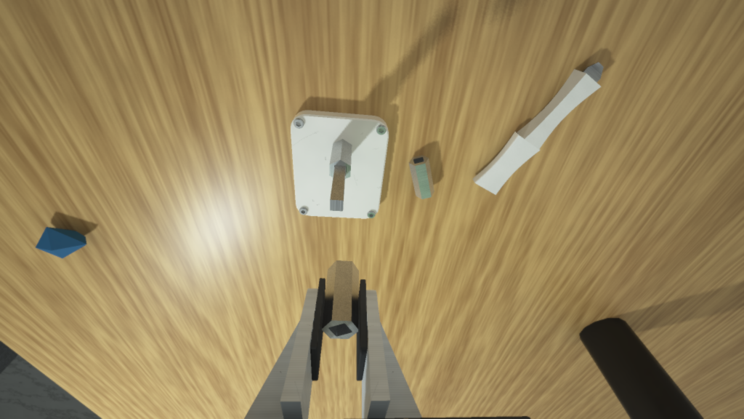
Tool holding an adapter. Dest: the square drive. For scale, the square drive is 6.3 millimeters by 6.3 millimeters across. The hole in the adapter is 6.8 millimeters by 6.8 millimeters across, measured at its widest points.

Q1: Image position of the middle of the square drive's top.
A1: [336, 205]

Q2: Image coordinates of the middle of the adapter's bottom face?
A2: [343, 269]

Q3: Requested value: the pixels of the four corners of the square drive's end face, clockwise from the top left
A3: [329, 199], [343, 200], [343, 211], [329, 210]

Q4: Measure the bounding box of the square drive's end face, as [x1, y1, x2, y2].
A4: [329, 199, 343, 211]

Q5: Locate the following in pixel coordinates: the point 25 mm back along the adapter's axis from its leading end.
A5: [340, 321]

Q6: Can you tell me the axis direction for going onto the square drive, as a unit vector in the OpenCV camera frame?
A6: [-0.05, -0.59, 0.81]

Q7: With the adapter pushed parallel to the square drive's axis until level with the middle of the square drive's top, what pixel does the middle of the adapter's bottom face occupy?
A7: [345, 234]

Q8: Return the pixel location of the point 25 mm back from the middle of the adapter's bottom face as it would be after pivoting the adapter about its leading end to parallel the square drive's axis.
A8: [340, 320]

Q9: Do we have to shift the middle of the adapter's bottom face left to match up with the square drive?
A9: Yes

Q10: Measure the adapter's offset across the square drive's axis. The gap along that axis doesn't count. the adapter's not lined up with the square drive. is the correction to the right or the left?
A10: to the left

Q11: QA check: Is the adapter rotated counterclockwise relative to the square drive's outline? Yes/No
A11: Yes

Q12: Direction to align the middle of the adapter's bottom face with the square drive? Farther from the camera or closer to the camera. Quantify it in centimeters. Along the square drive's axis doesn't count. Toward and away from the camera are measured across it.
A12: Closer, 1.75 cm

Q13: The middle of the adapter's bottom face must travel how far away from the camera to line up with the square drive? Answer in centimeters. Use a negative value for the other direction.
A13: -1.75
